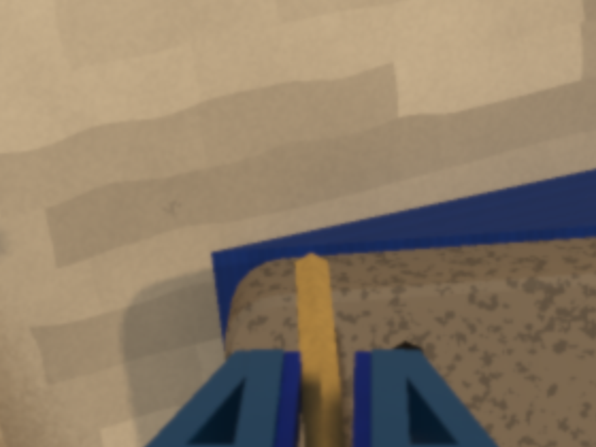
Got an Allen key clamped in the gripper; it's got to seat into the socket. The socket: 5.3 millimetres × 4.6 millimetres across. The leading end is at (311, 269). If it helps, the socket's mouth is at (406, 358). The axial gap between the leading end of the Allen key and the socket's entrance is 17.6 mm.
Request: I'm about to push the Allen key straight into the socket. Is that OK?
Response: No. Tilt the Allen key's tail end 4° left, pivoting on its leading end. Roll it 4° counterclockwise, as seen from its tail end. Move the Allen key 1.21 cm right and 2.07 cm away from the camera. Then push it straight in.
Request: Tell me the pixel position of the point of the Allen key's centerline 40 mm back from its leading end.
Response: (323, 434)
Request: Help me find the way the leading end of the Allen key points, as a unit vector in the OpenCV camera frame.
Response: [-0.07, -0.48, 0.87]
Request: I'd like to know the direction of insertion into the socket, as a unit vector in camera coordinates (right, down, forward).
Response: [-0.01, -0.48, 0.88]
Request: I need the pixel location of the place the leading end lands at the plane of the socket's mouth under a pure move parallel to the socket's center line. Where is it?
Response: (316, 214)
